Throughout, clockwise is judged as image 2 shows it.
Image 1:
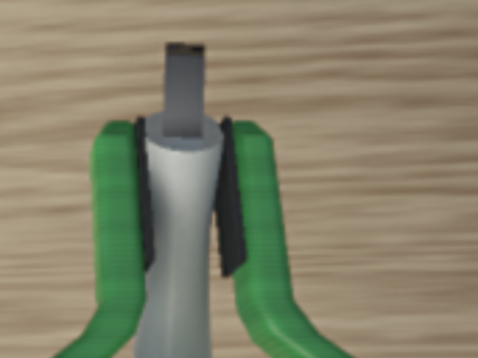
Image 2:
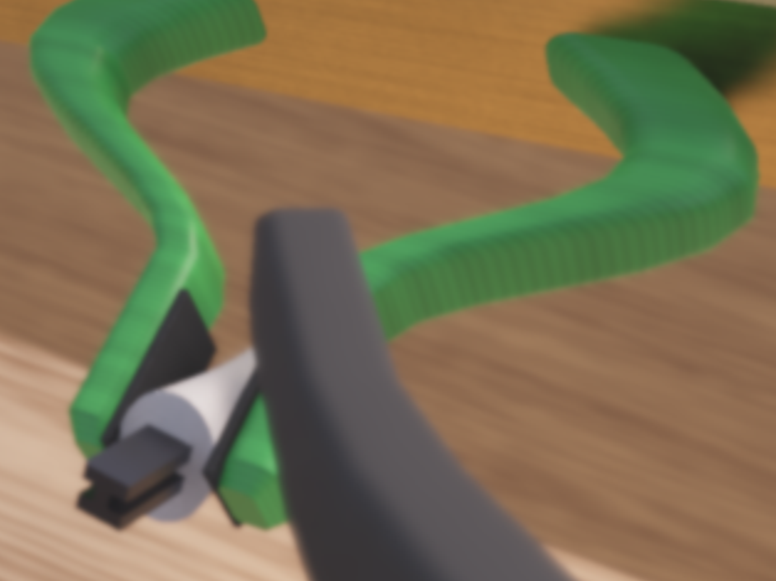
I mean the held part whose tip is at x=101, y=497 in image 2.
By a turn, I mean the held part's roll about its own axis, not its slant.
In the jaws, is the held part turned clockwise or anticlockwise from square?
clockwise

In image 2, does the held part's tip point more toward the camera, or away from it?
toward
